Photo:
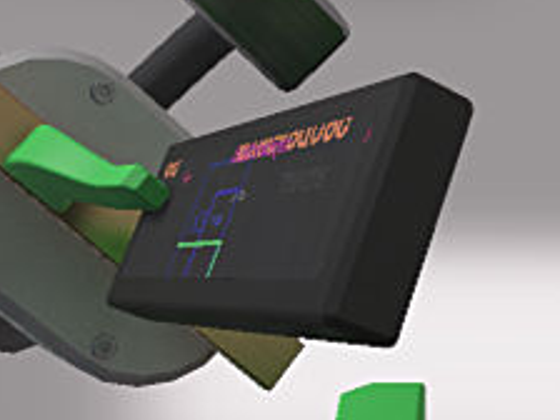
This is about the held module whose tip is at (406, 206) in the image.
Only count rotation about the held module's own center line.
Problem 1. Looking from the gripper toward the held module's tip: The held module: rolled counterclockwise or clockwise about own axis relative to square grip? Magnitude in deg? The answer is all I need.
clockwise, 18°
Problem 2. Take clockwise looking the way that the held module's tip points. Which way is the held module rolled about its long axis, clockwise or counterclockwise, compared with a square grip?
clockwise
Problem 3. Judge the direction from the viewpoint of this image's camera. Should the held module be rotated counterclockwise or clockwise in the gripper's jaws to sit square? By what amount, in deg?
clockwise, 18°
